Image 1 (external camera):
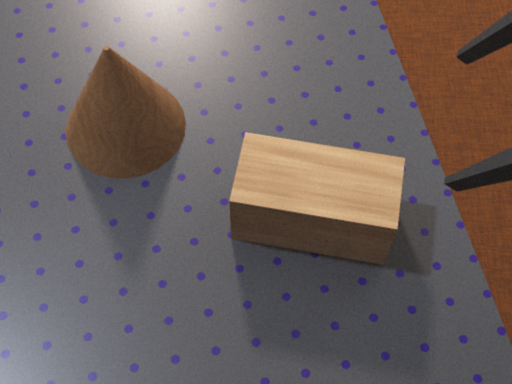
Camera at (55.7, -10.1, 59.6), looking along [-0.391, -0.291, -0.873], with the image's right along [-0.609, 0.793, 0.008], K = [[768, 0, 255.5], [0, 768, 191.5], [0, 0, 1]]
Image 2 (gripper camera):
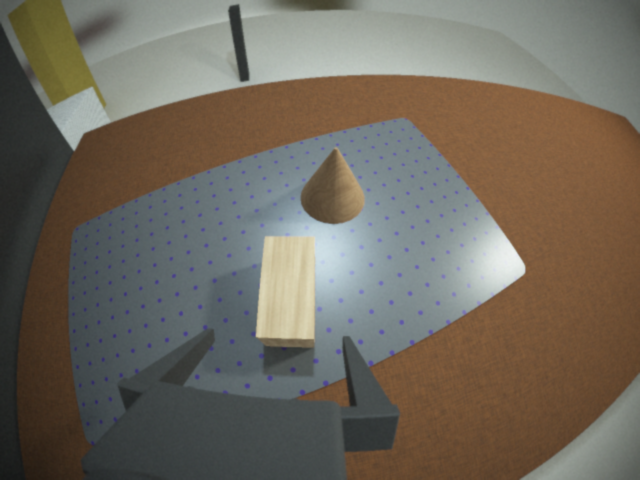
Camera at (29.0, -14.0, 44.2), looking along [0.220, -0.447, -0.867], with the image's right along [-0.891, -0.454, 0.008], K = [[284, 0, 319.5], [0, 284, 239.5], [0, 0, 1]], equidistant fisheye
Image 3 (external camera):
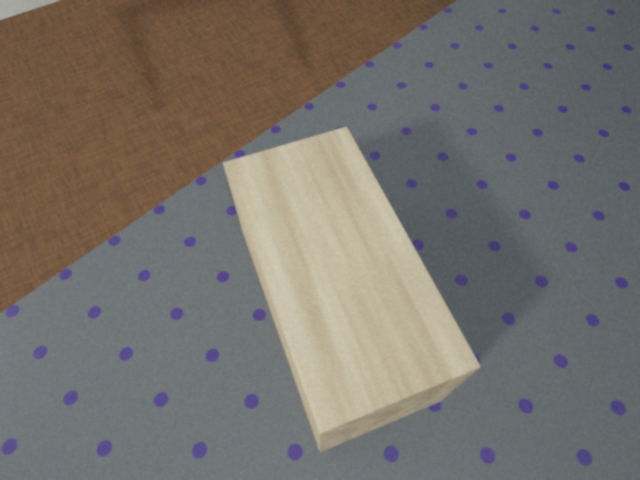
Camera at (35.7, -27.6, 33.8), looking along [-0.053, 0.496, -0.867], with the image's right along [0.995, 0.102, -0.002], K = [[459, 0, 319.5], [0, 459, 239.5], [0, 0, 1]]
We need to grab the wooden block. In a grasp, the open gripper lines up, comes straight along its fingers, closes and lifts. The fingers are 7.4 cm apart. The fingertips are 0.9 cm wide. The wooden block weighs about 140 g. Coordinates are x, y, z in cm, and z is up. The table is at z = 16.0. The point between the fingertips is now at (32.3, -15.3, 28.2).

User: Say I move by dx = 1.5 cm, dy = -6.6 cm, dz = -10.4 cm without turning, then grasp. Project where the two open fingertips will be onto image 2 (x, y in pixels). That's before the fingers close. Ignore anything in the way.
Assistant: (273, 291) and (349, 293)

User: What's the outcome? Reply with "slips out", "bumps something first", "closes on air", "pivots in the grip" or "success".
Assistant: bumps something first
